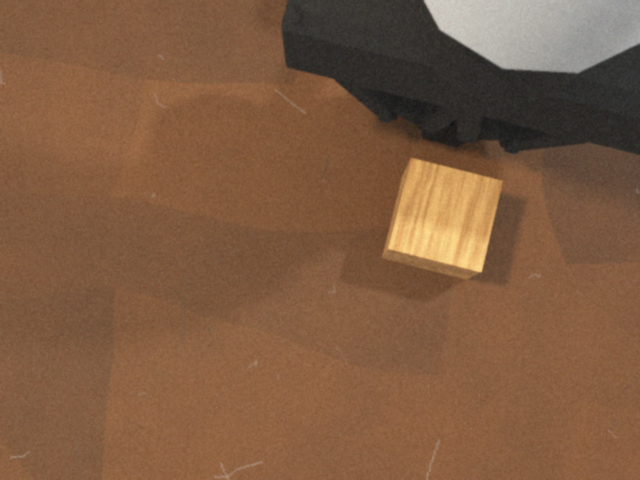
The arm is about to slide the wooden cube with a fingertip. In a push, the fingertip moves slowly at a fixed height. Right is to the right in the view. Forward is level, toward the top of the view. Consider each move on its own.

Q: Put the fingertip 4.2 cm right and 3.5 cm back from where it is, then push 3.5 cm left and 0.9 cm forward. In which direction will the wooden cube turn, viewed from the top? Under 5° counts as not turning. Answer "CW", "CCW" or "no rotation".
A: CCW

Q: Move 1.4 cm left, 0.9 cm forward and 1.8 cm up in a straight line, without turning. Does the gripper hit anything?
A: No.

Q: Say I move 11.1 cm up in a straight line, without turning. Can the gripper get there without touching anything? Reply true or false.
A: true
